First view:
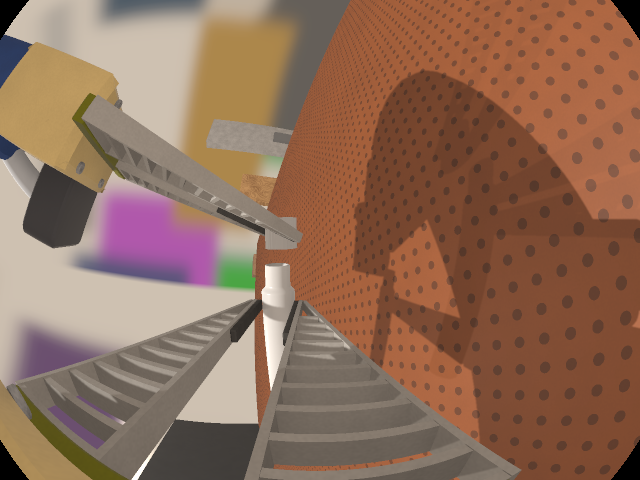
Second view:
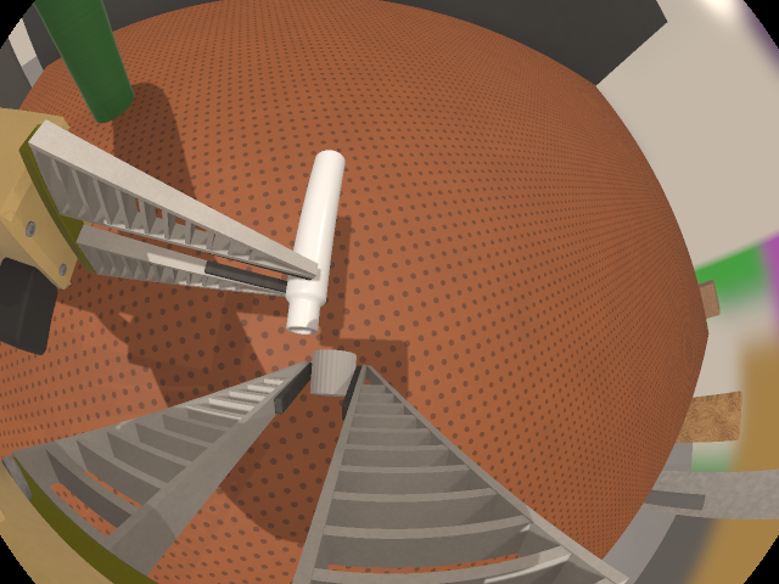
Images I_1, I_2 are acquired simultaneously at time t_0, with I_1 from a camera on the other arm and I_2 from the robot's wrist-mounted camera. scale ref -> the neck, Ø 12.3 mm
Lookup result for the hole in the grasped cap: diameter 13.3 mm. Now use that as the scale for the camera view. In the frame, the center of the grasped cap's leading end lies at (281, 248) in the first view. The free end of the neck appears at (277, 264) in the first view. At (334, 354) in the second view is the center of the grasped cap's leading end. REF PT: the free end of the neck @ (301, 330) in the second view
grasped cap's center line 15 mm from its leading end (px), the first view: (280, 220)
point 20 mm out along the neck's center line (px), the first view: (276, 223)
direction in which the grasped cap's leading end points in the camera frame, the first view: [0.02, 1.00, 0.06]
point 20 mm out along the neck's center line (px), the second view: (297, 382)
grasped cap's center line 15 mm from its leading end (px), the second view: (332, 391)
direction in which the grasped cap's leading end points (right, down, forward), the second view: [0.01, -0.91, 0.41]
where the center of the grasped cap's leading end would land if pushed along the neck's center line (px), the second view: (335, 337)
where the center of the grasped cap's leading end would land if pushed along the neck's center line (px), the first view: (281, 260)

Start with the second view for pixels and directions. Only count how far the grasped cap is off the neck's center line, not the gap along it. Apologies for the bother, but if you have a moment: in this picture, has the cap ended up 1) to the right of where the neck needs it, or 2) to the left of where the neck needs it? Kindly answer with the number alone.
1

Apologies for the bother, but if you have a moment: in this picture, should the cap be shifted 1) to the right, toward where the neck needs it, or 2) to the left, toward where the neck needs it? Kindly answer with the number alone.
2

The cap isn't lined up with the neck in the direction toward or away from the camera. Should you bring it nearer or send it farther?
Nearer

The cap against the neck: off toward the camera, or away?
away

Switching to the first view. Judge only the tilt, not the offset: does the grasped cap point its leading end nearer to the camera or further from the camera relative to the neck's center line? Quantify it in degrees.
0°

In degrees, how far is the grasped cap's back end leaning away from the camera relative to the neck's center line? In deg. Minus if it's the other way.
0
